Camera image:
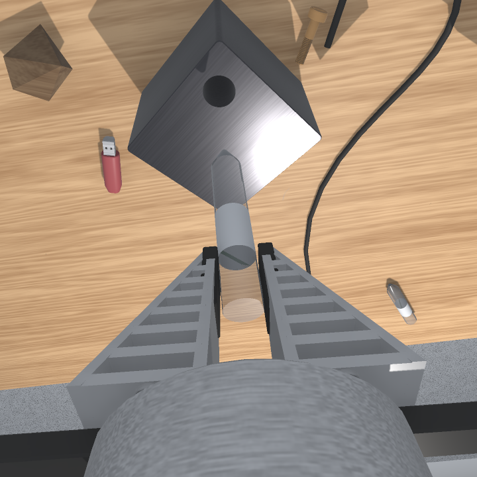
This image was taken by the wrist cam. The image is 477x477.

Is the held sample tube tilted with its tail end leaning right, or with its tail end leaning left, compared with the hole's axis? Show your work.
Tip at (224, 152)
50 mm back along its center line: (233, 226)
If it were straight, that would be at (227, 226)
The difference has a component of 5.6 px right
At about 2.61 px/mm, that's 5.6 / 2.61 = 2.1 mm
Its tail end leans asin(2.1 / 50) = 2° that way, so its tip points left
=> right
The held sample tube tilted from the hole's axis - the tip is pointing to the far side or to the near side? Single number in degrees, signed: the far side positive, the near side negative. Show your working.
If it were straight, the held sample tube would be seen about 33° from end-on
It's seen about 34° from end-on
Its tail end leans 34 - 33 = 1° to the far side, so its tip points to the near side
=> -1
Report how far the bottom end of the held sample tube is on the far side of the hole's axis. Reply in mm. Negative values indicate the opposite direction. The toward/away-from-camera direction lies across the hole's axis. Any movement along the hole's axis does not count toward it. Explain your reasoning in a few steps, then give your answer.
Tip at (224, 152), hole at (219, 91)
Gap along the axis ≈ 33.3 mm
Pushed straight in, it lands at (222, 117)
Its miss has a component of 25.4 px to the far side
Scale that way ≈ 1.82 px/mm
Offset = 25.4 / 1.82 = 14.0 mm
=> 14.0
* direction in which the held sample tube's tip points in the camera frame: [-0.09, -0.72, 0.69]
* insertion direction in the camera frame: [-0.05, -0.72, 0.69]
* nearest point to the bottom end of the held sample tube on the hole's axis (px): (220, 125)
